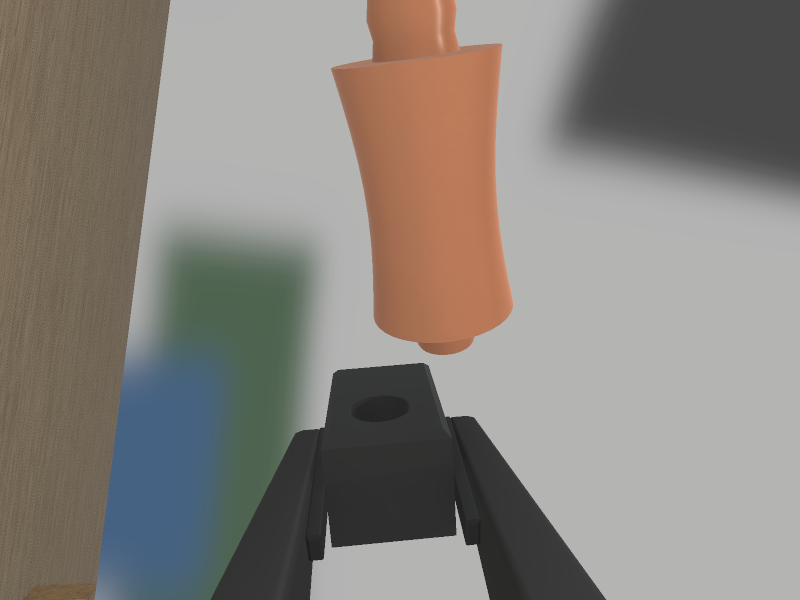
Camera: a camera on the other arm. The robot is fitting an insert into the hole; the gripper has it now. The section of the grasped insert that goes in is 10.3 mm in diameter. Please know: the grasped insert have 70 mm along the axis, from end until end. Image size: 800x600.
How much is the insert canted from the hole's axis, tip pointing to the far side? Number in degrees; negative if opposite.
13
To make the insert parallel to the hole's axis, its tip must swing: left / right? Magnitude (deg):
Left, 4°
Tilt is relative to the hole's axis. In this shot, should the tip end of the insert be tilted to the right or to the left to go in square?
It should be tilted to the left.
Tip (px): (445, 340)
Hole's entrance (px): (379, 408)
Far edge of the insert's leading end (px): (443, 326)
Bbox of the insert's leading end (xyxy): [418, 326, 473, 354]
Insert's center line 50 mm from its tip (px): (413, 31)
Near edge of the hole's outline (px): (378, 421)
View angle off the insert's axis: 59°
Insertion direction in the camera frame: [0.07, 0.97, 0.24]
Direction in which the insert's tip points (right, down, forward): [0.13, 0.89, 0.44]
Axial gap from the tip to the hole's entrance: 12 mm
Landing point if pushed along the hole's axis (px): (448, 404)
